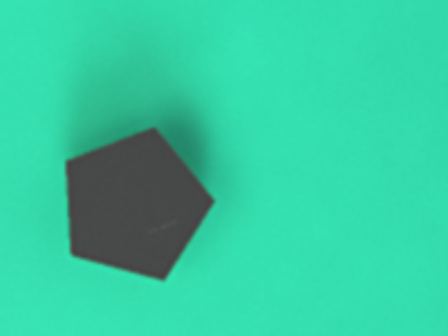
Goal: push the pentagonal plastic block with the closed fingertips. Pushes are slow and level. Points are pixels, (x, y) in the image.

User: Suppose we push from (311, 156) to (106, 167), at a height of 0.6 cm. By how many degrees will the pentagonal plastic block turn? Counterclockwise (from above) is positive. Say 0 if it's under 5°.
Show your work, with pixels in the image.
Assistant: In the image, it goes mostly left.
The center of mass is at (132, 204).
The push's line passes above the center of mass.
Pushing left, above the center of mass, turns it counterclockwise.
Answer: 43
